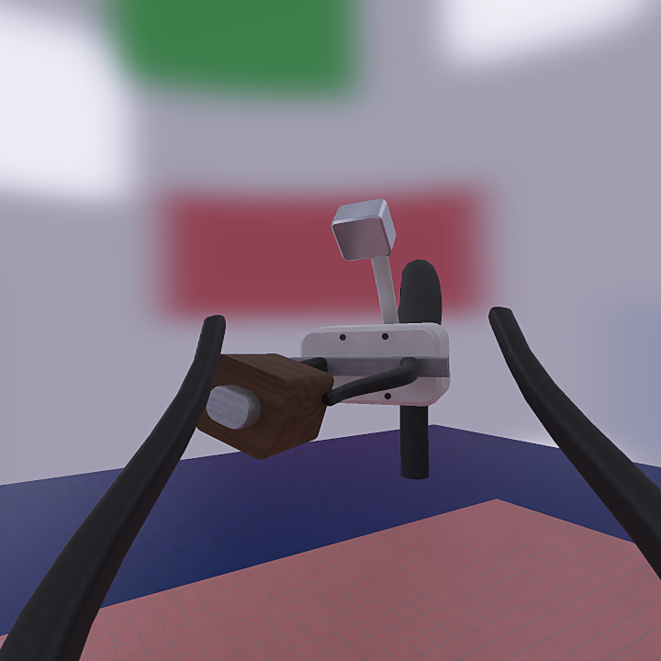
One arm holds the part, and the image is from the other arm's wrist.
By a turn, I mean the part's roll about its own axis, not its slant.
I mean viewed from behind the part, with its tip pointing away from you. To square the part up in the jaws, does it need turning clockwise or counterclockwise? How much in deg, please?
Clockwise, 19 deg

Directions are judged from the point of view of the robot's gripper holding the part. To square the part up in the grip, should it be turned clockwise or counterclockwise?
Clockwise
